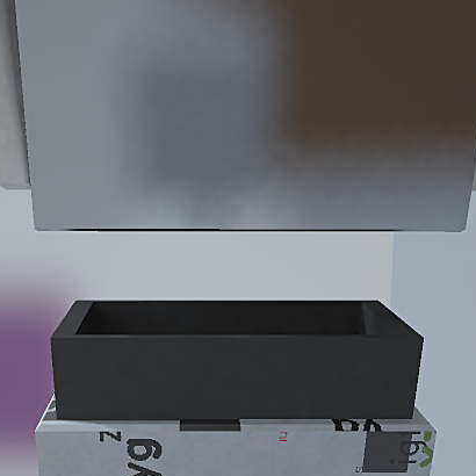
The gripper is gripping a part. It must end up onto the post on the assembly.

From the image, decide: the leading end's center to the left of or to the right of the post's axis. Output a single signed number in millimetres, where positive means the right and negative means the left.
1
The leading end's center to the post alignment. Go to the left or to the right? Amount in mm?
Left, 1 mm
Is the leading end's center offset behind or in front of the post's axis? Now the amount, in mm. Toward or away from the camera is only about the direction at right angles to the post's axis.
Behind, 4 mm
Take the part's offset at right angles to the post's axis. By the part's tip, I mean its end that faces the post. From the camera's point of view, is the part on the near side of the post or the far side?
The far side.
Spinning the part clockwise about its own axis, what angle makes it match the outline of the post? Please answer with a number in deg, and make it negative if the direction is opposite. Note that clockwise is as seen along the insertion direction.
-1.0
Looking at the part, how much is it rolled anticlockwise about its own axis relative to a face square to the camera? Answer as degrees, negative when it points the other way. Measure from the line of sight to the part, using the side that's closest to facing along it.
3.8
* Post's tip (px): [231, 316]
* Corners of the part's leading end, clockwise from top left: [34, 231], [72, 210], [401, 210], [465, 232]
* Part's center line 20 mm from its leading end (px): [247, 34]
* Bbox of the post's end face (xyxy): [50, 299, 424, 337]
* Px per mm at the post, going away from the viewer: 2.0
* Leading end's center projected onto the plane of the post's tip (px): [238, 308]
